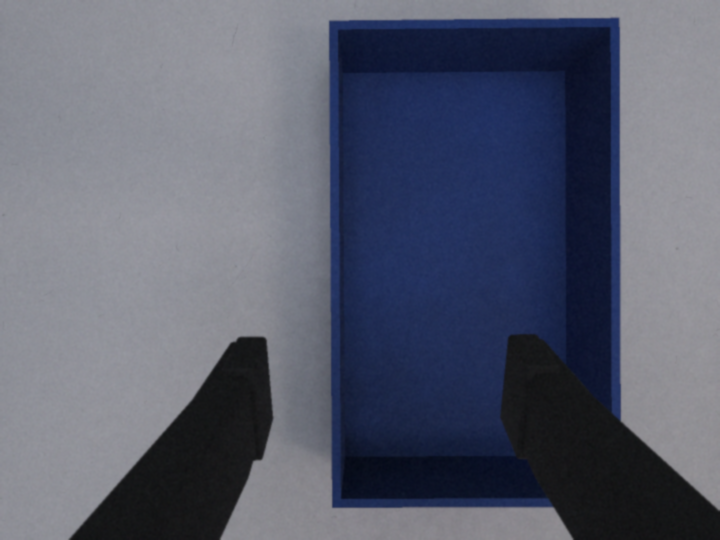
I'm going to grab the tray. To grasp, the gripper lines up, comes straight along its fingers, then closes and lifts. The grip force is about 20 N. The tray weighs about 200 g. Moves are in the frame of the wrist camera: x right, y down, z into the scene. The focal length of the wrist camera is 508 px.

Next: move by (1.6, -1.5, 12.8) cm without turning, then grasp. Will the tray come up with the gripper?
No.
